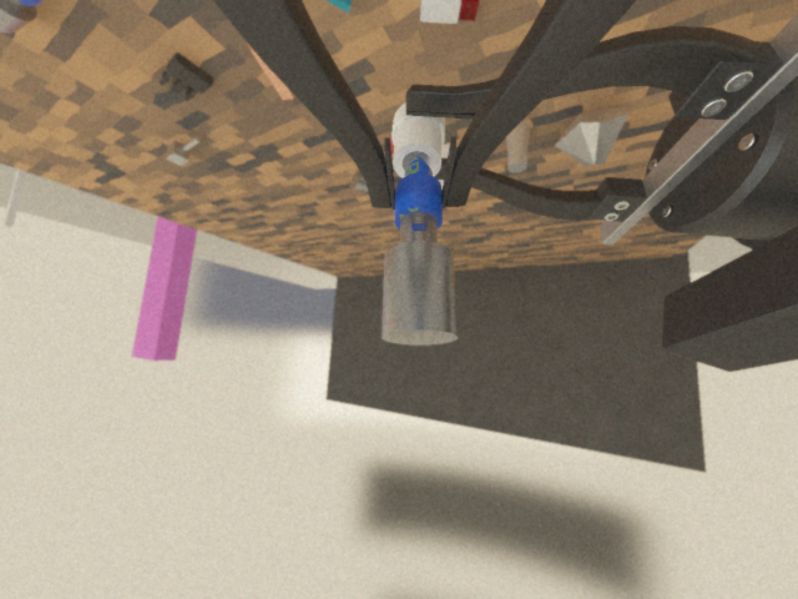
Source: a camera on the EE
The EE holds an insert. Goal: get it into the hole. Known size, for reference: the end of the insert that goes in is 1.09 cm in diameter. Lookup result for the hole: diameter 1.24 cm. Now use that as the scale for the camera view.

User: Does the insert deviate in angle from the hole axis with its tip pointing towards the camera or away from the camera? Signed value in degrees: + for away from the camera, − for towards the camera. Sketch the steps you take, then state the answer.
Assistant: If it were straight, the insert would be seen about 41° from end-on
It's seen about 47° from end-on
Its rear end leans 47 - 41 = 6° away from the camera, so its tip points towards the camera
So: -6

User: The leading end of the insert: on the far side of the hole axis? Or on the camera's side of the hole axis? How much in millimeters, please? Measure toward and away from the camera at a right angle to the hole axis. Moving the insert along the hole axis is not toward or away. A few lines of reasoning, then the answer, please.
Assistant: Tip at (418, 160), hole at (416, 164)
Gap along the axis ≈ 2.8 mm
Pushed straight in, it lands at (418, 155)
Its miss has a component of 8.3 px towards the camera
Scale that way ≈ 2.05 px/mm
Offset = 8.3 / 2.05 = 4.0 mm
So: Camera's side, 4.0 mm

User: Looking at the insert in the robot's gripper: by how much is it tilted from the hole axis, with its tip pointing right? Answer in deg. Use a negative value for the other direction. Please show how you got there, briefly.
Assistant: Tip at (418, 160)
50 mm back along its center line: (418, 278)
If it were straight, that would be at (412, 271)
The difference has a component of 7.3 px right
At about 2.98 px/mm, that's 7.3 / 2.98 = 2.4 mm
Its rear end leans asin(2.4 / 50) = 3° that way, so its tip points left
So: -3
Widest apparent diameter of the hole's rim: 30 px
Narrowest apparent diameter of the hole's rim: 24 px
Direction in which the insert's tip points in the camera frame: [0.02, -0.95, 0.31]
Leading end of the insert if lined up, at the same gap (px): (416, 169)
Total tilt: 6°
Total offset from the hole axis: 4.1 mm
